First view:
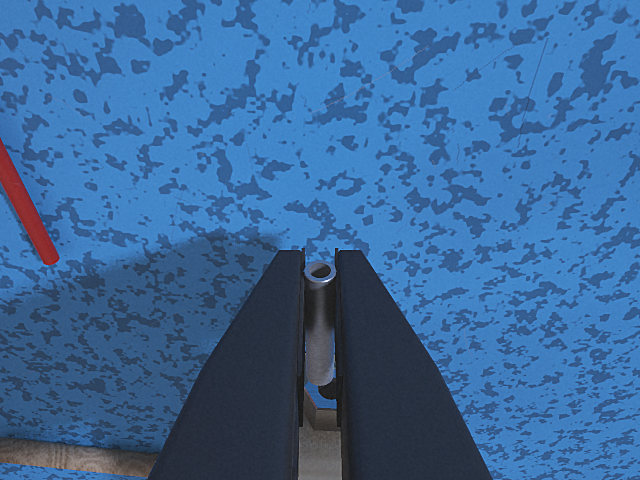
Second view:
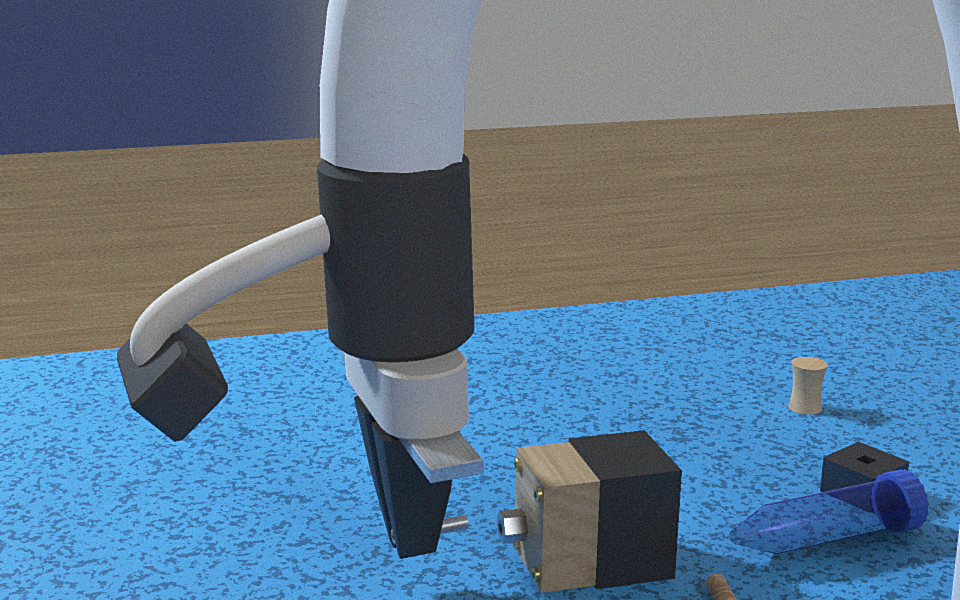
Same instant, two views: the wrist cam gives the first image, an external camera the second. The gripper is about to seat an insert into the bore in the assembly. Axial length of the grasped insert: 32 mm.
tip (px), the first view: [320, 374]
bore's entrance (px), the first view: [330, 388]
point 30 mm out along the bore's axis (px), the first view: [343, 311]
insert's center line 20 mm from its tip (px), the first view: [320, 313]
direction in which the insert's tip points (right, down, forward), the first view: [0.00, 0.76, 0.65]
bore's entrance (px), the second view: [500, 527]
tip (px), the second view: [466, 521]
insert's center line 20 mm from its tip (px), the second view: [420, 530]
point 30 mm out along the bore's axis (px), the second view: [431, 536]
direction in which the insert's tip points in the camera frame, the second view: [0.94, -0.14, 0.31]
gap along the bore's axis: 16.0 mm
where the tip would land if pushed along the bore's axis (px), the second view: [503, 517]
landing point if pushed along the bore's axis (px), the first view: [314, 411]
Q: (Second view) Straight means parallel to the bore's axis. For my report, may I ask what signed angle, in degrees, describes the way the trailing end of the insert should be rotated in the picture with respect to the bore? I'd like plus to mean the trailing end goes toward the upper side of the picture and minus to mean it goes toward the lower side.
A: +4°
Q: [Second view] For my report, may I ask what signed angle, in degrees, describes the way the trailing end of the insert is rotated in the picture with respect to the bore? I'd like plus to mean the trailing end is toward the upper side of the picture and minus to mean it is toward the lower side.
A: -4°
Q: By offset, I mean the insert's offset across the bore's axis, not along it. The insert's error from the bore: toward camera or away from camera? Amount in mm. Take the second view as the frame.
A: Toward camera, 6.7 mm.
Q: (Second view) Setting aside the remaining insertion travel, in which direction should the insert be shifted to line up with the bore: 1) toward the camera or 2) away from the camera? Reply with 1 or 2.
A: 2
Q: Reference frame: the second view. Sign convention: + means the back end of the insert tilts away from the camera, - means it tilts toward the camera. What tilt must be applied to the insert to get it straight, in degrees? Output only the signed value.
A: +3
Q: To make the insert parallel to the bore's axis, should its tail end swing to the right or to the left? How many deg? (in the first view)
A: 5 deg right
